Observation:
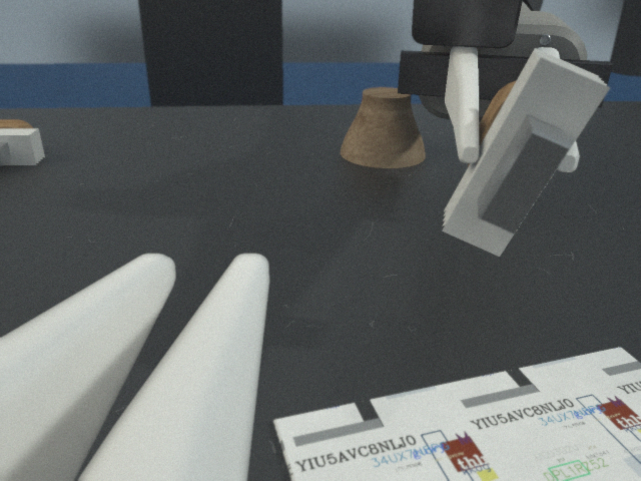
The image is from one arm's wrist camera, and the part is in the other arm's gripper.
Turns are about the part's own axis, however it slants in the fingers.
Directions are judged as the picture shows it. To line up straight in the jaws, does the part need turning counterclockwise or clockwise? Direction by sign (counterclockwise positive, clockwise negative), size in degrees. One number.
+19.7

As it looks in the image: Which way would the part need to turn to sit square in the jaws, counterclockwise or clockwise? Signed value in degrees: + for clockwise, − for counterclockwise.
-19.7
